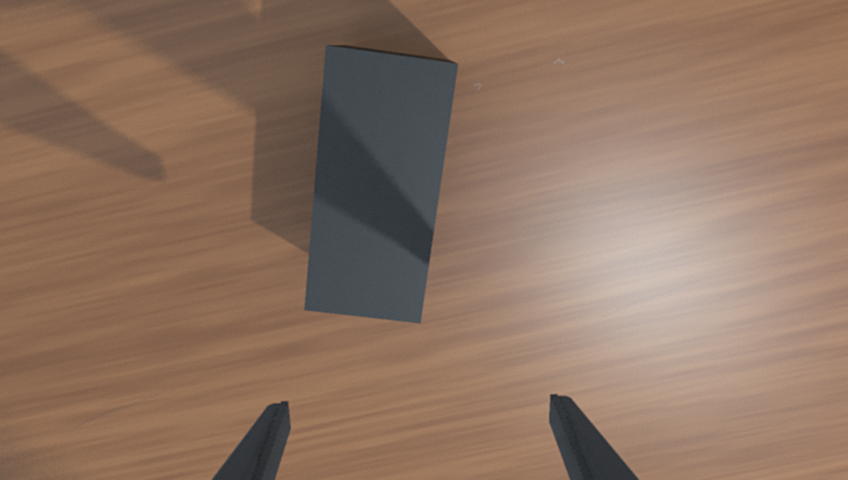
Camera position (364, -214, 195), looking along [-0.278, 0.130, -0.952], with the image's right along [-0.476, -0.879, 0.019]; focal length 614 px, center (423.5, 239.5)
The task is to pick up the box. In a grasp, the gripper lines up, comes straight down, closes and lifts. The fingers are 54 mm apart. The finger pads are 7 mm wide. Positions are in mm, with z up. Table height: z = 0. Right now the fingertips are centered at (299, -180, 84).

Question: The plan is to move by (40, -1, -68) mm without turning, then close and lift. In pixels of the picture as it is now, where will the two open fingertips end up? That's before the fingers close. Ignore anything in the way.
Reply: (263, 175) and (447, 171)

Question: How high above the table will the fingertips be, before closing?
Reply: 16 mm

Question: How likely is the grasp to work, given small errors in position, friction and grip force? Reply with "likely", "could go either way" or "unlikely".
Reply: likely

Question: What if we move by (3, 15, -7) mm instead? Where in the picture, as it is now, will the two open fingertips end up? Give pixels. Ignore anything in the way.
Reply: (229, 413) and (474, 407)

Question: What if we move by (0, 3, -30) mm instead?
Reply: (301, 351) and (513, 345)
